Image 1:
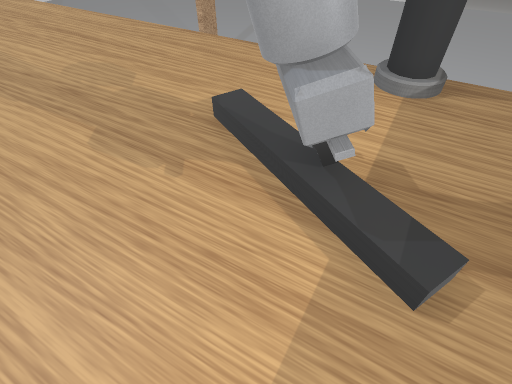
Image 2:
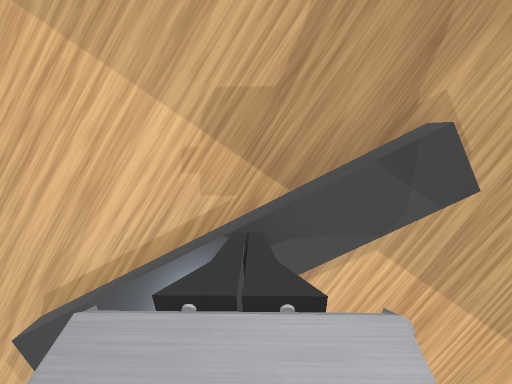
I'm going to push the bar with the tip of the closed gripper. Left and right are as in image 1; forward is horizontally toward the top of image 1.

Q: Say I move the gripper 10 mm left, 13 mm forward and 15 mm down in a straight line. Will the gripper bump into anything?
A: Yes
